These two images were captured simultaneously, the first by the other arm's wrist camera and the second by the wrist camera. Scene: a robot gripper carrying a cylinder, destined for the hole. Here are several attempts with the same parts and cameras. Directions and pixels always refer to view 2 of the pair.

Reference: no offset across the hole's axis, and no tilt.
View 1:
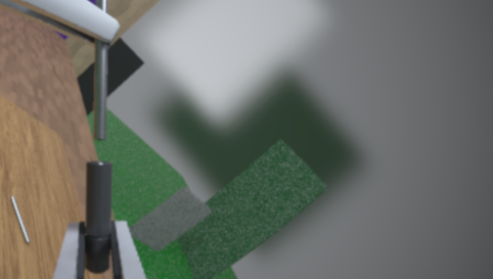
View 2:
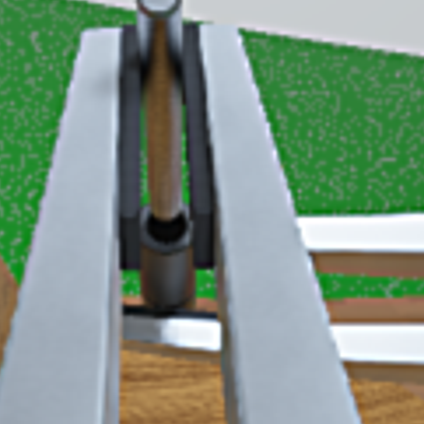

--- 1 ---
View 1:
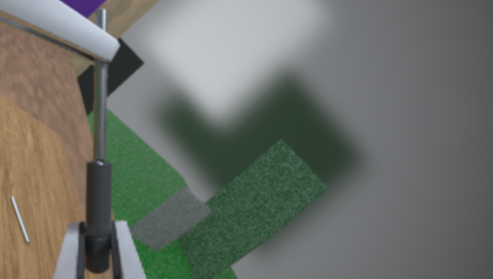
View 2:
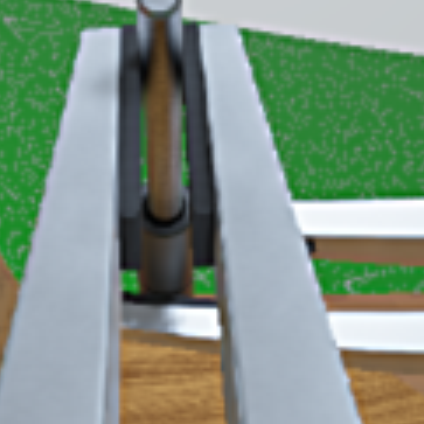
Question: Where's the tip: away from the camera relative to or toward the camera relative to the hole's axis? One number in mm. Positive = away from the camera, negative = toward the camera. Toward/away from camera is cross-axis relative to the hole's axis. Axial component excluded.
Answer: 0.0

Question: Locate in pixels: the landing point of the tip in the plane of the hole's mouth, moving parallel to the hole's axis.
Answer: [165, 206]

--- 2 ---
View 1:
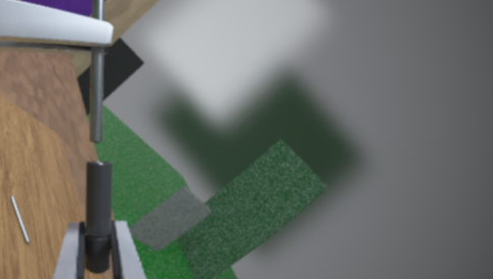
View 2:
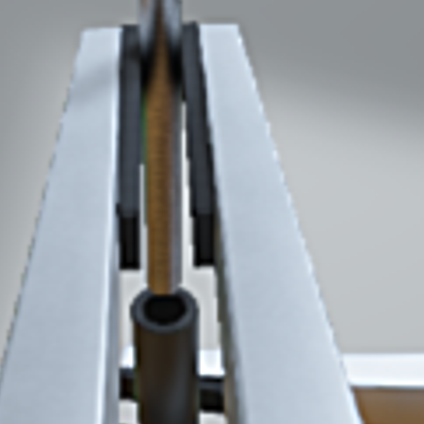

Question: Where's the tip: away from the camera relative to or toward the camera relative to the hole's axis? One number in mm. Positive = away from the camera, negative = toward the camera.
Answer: -1.4

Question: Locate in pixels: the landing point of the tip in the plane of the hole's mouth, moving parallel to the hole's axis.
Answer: [165, 315]
